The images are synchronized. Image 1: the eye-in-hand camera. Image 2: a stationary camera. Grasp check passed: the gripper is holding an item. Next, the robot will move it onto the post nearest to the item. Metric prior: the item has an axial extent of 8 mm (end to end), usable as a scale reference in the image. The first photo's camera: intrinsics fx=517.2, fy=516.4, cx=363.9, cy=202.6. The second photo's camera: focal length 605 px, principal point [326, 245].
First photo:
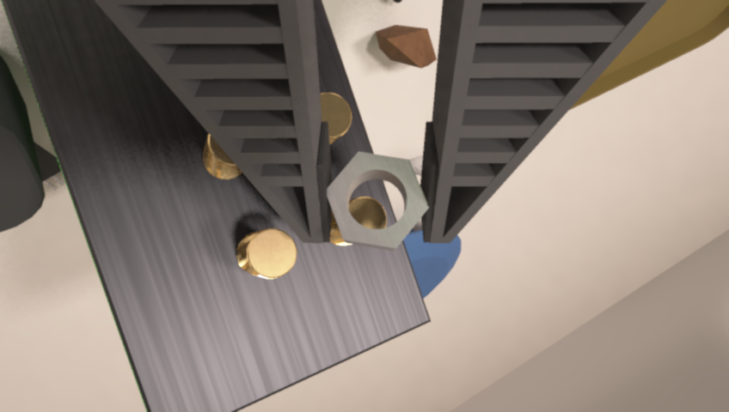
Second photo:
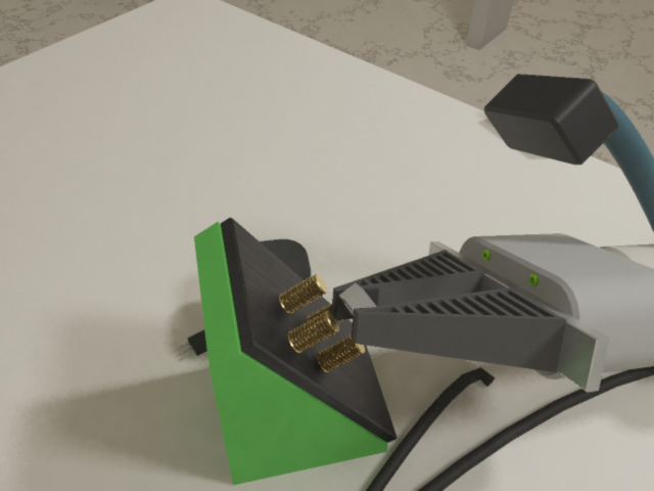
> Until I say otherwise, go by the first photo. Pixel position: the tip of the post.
[366, 219]
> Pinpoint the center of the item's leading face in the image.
[376, 206]
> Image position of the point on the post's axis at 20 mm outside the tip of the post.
[406, 211]
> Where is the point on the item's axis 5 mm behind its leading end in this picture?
[376, 202]
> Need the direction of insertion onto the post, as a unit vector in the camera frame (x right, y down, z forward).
[-0.34, 0.09, 0.94]
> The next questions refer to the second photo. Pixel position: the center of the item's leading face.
[352, 313]
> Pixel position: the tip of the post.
[333, 320]
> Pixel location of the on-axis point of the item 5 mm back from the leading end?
[362, 305]
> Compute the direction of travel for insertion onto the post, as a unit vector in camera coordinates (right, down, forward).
[-0.83, 0.50, 0.24]
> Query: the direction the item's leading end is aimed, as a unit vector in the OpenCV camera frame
[-0.79, 0.60, -0.10]
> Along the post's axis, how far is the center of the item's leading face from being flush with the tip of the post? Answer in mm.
8 mm
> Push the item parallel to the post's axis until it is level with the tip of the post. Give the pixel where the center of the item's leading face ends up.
[335, 322]
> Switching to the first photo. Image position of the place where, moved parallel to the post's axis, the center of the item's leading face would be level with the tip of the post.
[361, 209]
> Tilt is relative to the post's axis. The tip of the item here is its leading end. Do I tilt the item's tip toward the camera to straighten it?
Yes.
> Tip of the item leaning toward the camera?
No
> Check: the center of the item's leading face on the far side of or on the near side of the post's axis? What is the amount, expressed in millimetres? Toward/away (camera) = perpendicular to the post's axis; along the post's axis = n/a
0 mm
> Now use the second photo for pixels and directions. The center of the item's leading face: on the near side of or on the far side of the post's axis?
Far side
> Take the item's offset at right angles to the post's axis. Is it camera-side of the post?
No.
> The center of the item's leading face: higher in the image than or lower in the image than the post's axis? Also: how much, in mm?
1 mm lower
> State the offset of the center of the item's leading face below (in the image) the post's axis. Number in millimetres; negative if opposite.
1
